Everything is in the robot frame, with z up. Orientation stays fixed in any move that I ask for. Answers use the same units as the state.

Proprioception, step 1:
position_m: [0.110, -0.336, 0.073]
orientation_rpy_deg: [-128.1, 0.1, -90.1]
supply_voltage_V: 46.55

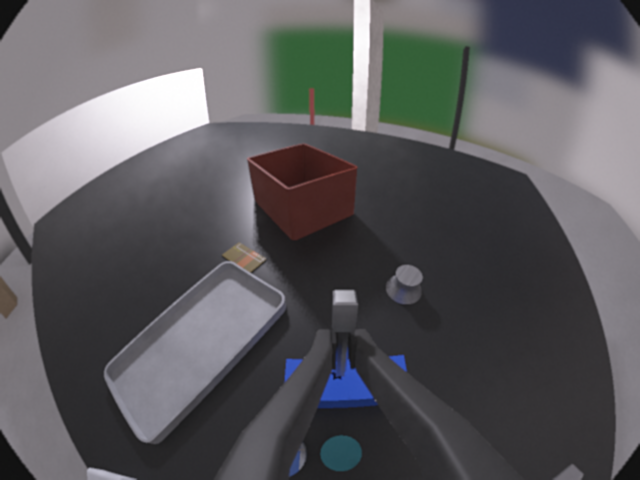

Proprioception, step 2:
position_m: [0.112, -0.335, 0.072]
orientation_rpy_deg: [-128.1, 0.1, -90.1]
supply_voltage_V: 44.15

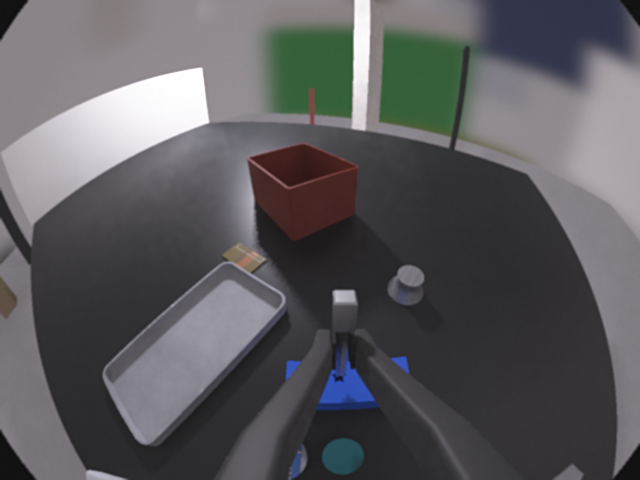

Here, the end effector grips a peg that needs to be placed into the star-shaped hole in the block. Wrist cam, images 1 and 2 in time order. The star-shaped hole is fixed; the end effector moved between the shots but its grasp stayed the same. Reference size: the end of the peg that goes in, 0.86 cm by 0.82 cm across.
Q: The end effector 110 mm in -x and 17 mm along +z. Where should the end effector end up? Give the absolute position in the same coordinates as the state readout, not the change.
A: [0.002, -0.335, 0.089]
